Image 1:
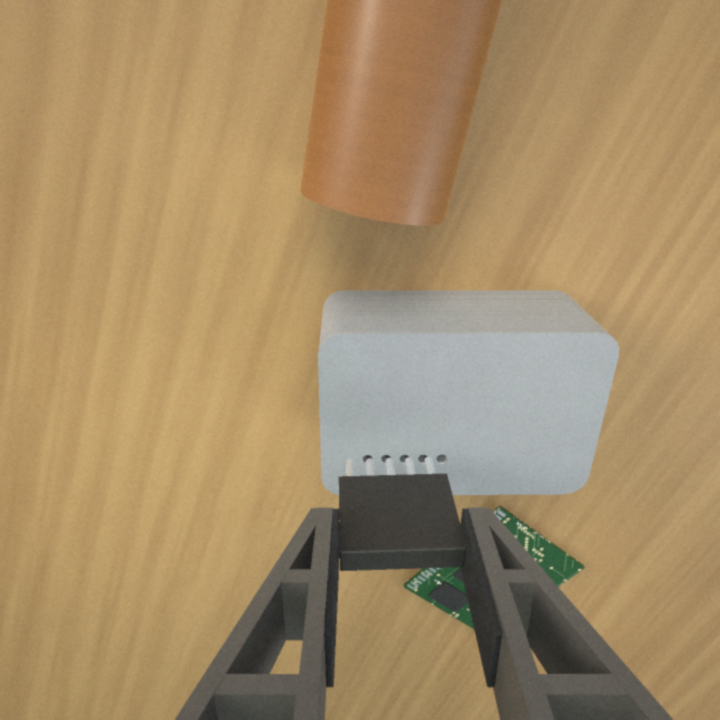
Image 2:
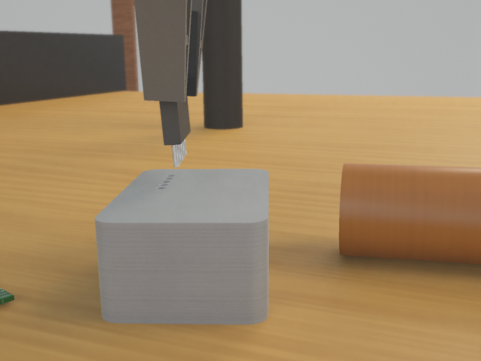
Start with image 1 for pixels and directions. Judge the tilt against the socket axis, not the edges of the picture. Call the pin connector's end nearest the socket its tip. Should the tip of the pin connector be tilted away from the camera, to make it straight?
Yes

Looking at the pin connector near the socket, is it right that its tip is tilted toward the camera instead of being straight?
Yes

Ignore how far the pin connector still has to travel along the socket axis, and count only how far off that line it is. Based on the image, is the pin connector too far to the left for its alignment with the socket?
Yes

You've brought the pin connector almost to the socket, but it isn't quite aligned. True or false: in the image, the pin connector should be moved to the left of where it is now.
False

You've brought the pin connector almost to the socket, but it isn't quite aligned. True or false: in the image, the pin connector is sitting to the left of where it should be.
True

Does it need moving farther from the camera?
Yes.

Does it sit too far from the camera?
No.

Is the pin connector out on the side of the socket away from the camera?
No
